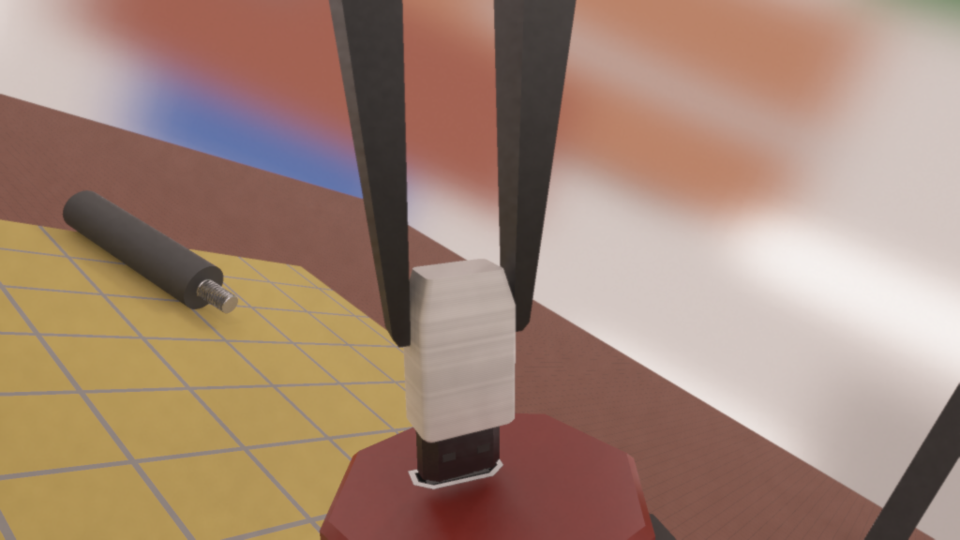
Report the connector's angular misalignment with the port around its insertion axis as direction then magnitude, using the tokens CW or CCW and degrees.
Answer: CCW 7
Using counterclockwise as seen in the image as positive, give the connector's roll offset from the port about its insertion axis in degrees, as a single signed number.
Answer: 7
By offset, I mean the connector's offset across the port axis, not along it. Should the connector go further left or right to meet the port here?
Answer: left
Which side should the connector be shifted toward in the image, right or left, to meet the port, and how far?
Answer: Left, 0.6 mm
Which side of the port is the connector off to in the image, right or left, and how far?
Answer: Right, 0.6 mm
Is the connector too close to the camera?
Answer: Yes.
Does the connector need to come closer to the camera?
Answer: No.
